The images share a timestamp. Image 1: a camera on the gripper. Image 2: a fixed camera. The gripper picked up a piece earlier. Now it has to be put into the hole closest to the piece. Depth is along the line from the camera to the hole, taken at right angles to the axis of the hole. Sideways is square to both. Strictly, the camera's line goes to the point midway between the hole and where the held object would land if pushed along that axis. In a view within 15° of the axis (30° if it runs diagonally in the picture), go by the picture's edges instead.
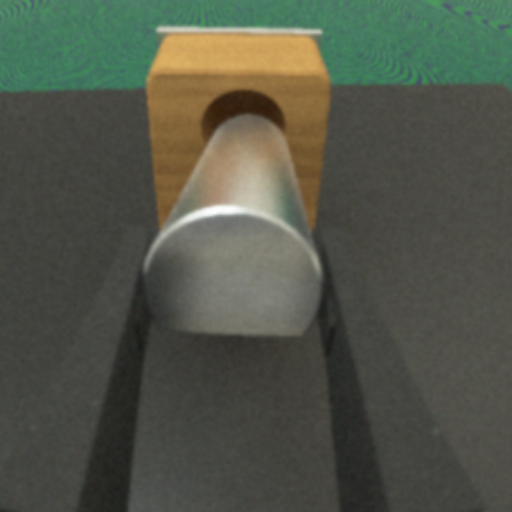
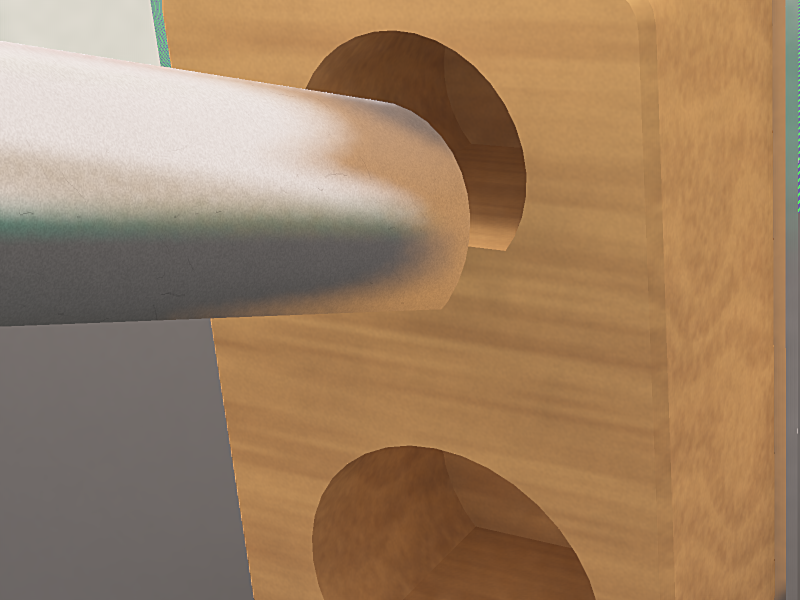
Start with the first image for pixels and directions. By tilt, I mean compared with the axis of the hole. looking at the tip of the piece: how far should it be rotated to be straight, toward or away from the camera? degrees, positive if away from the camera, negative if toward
-21°

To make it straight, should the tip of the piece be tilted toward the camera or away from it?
The tip should be tilted 21° toward the camera.

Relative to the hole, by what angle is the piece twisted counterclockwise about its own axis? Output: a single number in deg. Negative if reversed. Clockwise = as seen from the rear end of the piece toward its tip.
0

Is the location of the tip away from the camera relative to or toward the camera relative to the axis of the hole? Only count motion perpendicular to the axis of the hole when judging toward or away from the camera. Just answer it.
away

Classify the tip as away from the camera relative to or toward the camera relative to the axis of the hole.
away

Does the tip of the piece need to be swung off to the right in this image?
No.

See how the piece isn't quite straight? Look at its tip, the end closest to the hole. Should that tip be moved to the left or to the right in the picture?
Left
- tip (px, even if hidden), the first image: (248, 153)
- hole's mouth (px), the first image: (243, 127)
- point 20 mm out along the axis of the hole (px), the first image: (243, 147)
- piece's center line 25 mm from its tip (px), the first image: (247, 164)
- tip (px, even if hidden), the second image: (366, 225)
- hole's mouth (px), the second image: (407, 162)
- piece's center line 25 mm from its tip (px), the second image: (268, 221)
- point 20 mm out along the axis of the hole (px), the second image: (342, 200)
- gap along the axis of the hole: 17.6 mm
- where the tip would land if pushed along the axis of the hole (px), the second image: (422, 190)
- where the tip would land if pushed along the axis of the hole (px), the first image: (248, 135)

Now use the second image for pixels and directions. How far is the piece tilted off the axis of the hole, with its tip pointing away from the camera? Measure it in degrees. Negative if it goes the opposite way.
9
